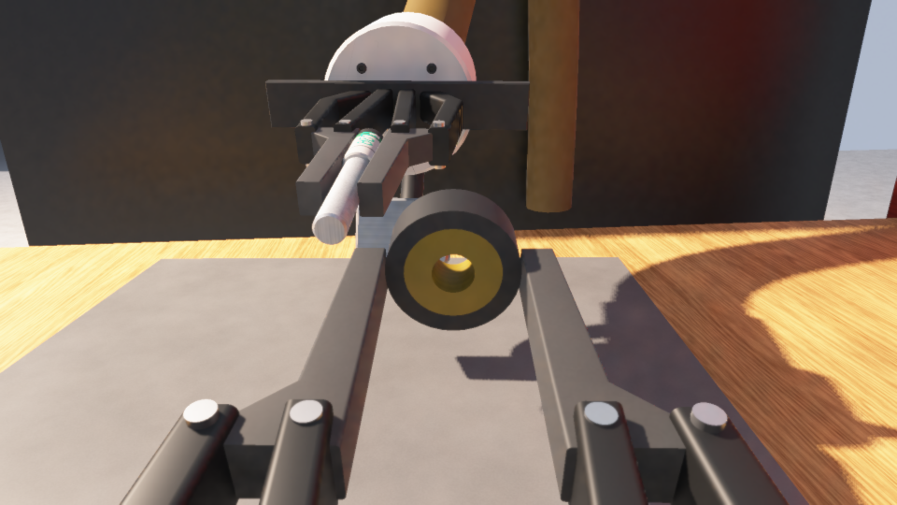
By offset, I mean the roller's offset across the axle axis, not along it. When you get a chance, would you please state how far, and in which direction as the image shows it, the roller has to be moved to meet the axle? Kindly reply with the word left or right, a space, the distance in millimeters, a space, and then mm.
left 32.0 mm
